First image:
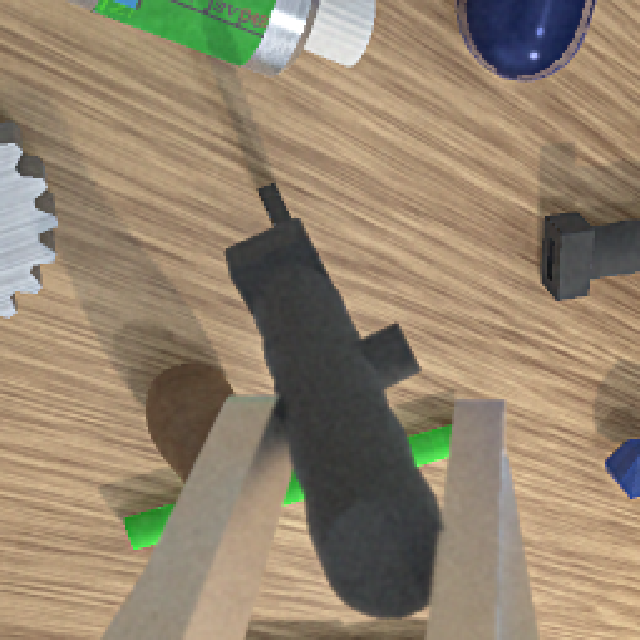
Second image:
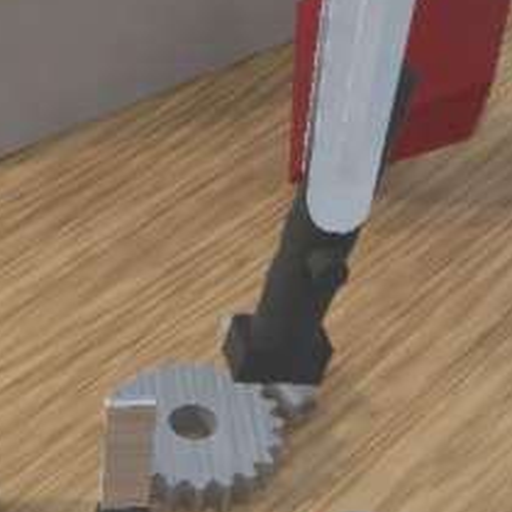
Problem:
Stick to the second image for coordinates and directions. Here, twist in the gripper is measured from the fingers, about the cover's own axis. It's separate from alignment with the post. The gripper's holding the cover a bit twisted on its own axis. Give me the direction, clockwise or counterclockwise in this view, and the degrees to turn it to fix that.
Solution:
Clockwise, 20°

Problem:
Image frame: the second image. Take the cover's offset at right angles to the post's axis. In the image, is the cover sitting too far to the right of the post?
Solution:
Yes

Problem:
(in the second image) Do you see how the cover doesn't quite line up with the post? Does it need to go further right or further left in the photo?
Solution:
It needs to go further left.

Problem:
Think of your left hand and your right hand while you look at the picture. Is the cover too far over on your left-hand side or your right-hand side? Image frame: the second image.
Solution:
It's too far over on the right-hand side.

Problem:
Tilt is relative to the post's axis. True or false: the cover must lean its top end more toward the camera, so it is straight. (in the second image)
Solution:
True

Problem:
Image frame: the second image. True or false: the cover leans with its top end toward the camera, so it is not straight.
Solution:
False

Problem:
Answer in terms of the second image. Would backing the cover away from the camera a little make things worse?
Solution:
Yes

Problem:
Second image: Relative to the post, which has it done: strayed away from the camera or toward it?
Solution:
away

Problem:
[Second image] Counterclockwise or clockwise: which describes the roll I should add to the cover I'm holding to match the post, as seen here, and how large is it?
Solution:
Clockwise, 4°.

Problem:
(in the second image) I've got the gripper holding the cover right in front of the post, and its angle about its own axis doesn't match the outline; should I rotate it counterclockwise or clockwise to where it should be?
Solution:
Rotate it 4° clockwise.

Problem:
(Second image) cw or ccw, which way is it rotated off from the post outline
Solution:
ccw

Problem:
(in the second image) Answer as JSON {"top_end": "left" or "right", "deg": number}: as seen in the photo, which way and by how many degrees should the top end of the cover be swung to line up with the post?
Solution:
{"top_end": "left", "deg": 9}

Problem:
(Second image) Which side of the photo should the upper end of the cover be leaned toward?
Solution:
The left.

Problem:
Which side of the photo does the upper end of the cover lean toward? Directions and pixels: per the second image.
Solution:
The right.
